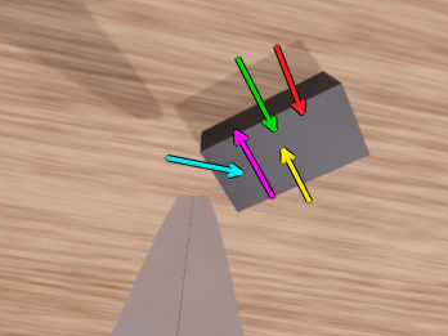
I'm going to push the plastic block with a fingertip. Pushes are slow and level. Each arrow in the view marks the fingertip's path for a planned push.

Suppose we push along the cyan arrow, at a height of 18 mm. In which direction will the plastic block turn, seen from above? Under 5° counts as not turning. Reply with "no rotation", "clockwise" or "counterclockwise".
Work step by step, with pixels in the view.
The push goes from [167, 158] to [240, 172].
In the view, it goes mostly right.
The center of mass is at [280, 142].
The push's line passes below the center of mass.
Pushing right, below the center of mass, turns it counterclockwise.
Answer: counterclockwise
